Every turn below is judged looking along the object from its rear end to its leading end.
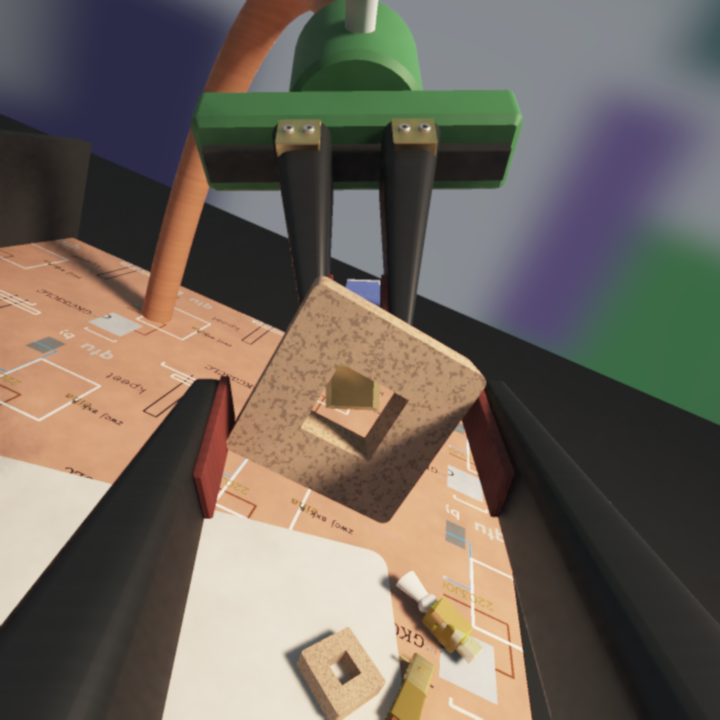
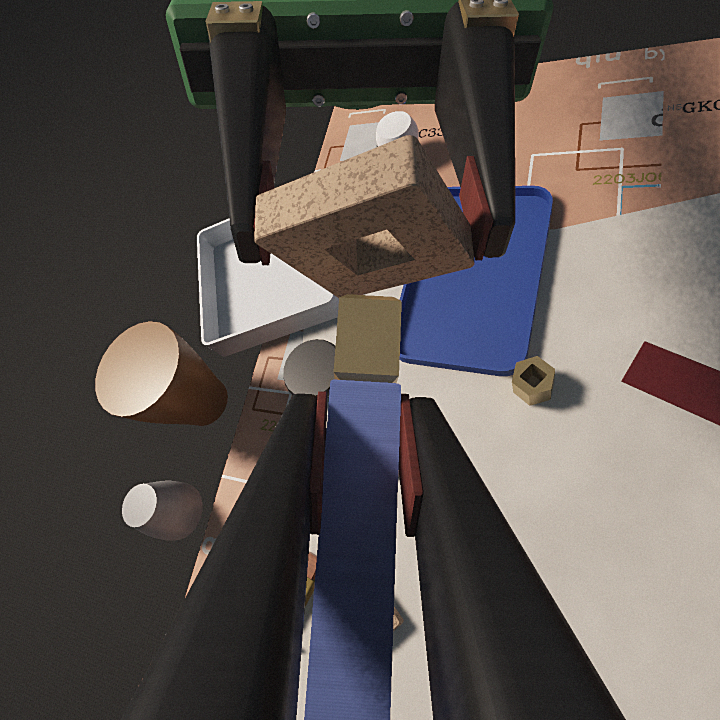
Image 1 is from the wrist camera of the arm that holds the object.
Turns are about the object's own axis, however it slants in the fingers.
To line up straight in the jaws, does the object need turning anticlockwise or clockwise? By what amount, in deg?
29° anticlockwise
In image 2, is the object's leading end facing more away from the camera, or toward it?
toward
